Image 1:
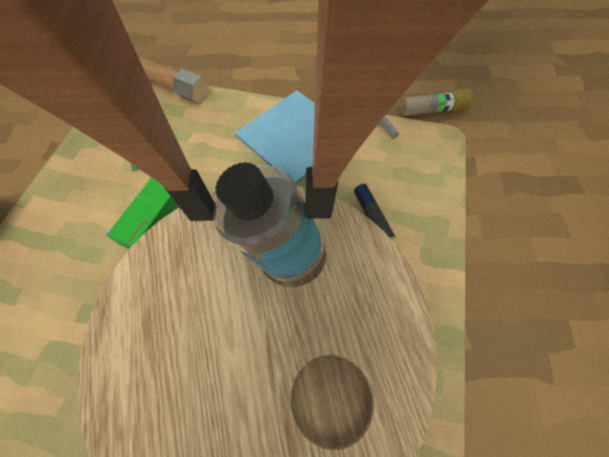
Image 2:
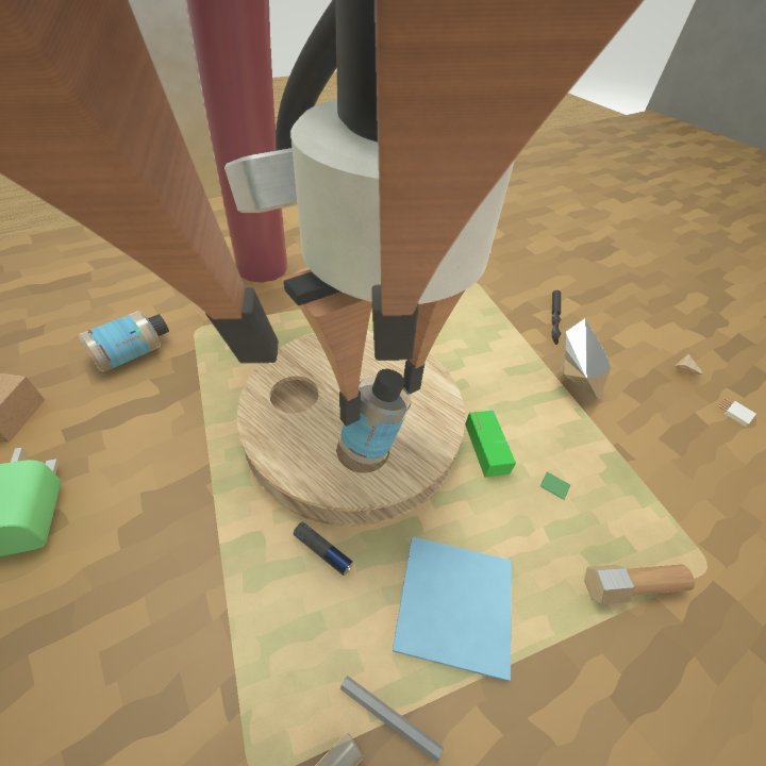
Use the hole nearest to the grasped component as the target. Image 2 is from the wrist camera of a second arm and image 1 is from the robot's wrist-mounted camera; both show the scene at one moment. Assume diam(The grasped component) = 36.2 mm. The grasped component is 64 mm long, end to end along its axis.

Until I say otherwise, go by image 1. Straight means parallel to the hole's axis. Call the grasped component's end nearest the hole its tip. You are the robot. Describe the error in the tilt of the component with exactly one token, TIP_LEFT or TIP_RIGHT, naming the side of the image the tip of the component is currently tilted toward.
TIP_RIGHT
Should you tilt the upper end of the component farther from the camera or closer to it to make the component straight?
closer
